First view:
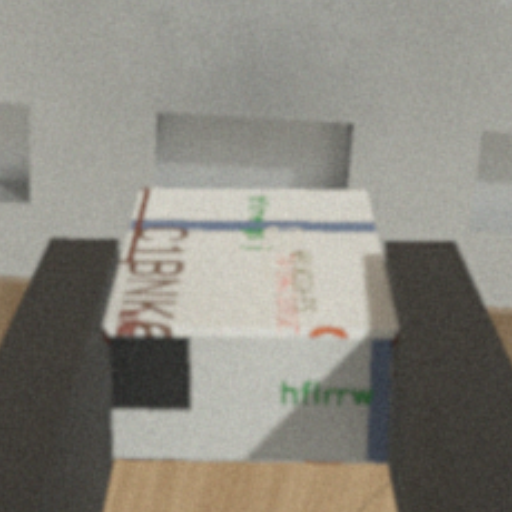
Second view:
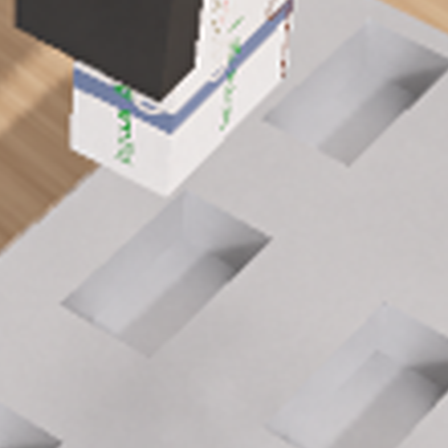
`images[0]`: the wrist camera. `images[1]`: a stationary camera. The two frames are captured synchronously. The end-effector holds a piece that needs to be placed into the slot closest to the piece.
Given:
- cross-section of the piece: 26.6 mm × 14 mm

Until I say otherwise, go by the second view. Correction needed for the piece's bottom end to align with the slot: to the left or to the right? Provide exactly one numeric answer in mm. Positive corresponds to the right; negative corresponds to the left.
-0.1
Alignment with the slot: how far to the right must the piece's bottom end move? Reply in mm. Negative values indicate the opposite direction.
-0.1
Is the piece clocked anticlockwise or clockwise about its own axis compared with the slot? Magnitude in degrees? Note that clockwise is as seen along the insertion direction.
anticlockwise, 3 degrees
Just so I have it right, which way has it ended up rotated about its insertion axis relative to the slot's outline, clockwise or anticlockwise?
Anticlockwise
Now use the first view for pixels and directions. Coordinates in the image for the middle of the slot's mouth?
(251, 168)
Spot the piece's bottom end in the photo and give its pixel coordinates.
(252, 242)
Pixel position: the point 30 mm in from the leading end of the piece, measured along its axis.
(250, 358)
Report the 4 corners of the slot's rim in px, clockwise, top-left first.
(156, 111), (354, 123), (344, 223), (152, 211)
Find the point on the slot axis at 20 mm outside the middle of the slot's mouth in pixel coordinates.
(251, 218)
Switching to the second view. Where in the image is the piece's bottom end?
(179, 115)
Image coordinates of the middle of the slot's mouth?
(167, 271)
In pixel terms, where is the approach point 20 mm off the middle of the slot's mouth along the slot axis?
(175, 163)
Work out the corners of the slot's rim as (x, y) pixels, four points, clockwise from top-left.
(59, 304), (184, 188), (273, 238), (149, 358)
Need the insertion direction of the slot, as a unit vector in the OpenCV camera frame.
[0.00, 0.65, 0.76]
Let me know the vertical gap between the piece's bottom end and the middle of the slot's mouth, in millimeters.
28.6 mm
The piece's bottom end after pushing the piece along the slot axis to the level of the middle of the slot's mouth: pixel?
(168, 272)
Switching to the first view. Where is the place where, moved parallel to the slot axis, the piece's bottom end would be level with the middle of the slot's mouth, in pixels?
(253, 166)
